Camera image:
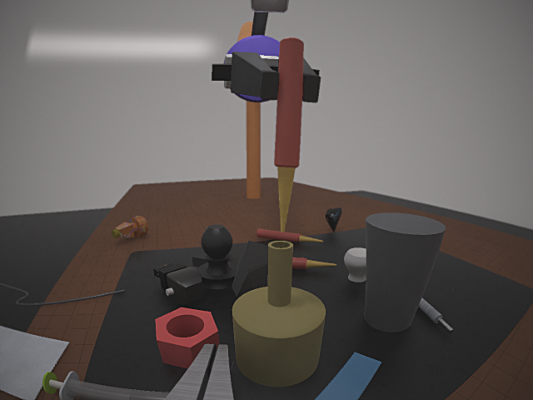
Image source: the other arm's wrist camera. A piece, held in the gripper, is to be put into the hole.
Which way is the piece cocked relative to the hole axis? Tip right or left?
left

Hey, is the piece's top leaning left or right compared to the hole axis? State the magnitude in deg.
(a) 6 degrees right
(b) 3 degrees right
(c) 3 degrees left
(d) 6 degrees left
b
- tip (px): (282, 231)
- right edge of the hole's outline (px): (290, 244)
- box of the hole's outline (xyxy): [271, 241, 290, 248]
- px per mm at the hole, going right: 1.9
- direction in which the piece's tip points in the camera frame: [-0.05, 0.99, 0.16]
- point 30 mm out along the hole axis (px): (281, 186)
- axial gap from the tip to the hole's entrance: 0.007 m
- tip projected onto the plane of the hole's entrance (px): (282, 243)
